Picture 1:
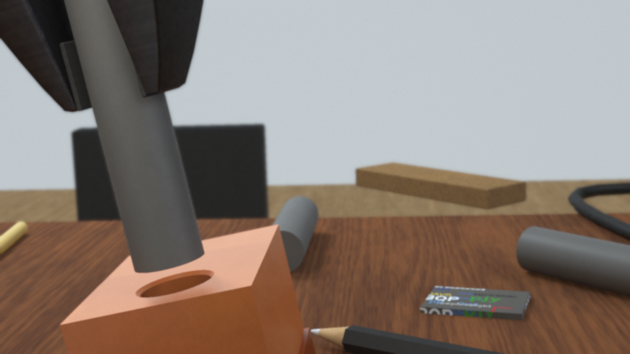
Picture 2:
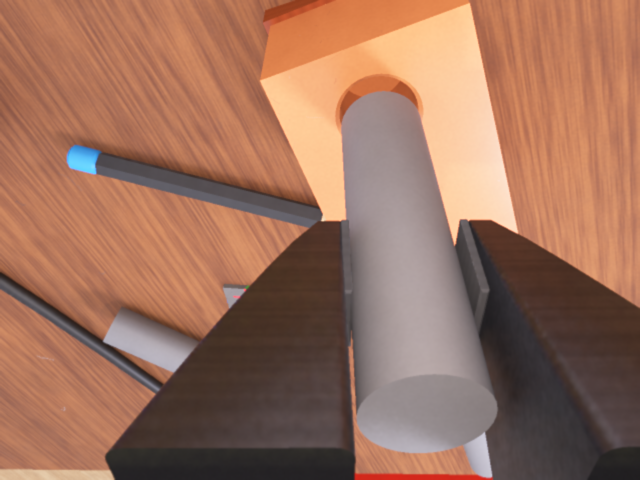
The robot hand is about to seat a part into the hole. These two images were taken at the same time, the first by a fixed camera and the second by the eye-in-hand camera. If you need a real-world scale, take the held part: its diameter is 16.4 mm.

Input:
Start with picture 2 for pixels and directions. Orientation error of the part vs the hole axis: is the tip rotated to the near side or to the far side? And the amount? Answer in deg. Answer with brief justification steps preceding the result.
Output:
If it were straight, the part would be seen about 29° from end-on
It's seen about 30° from end-on
Its back end leans 30 - 29 = 1° to the far side, so its tip points to the near side
=> 1 degree to the near side
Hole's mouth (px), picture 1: (175, 283)
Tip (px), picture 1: (169, 261)
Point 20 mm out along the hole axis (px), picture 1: (153, 199)
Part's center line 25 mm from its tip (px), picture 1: (142, 156)
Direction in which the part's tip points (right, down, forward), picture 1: [0.22, 0.97, 0.14]
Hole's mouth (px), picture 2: (379, 115)
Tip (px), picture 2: (381, 128)
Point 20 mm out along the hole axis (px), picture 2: (387, 167)
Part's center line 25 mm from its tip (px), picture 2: (392, 201)
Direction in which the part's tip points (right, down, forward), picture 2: [0.00, -0.66, 0.76]
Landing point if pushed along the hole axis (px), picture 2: (379, 116)
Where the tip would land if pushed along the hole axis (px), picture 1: (175, 283)
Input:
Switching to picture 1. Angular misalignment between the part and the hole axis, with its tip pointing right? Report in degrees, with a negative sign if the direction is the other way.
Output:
0
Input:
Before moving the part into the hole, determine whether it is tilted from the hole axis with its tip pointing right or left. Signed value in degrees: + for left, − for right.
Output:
0
